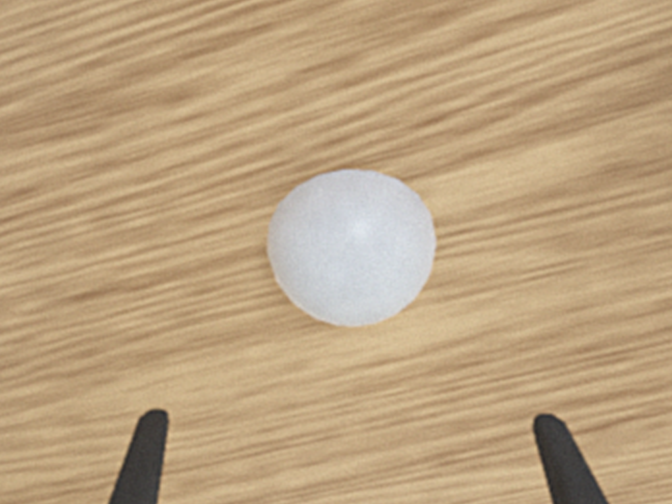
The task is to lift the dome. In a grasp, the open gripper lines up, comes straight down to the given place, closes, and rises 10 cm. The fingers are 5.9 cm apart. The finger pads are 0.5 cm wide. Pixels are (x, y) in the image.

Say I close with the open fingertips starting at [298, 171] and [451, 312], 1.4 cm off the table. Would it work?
No
